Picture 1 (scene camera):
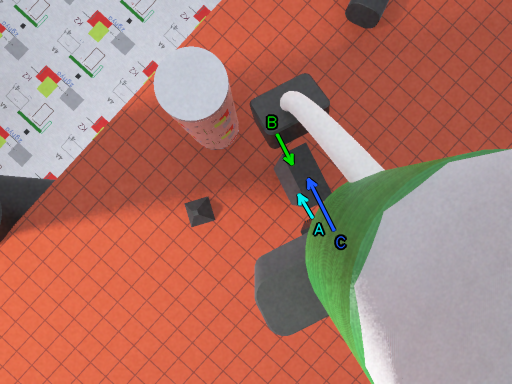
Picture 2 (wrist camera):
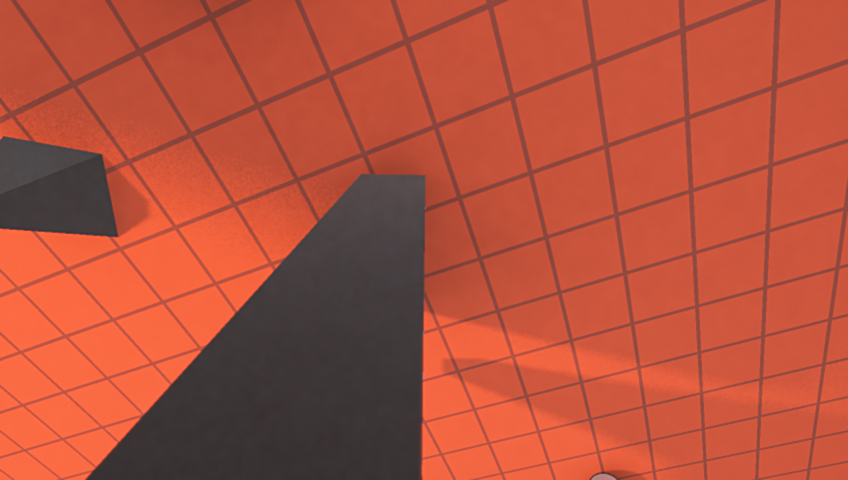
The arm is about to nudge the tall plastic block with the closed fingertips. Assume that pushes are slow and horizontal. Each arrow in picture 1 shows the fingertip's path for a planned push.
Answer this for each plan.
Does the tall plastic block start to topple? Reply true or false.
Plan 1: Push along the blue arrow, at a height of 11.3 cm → true
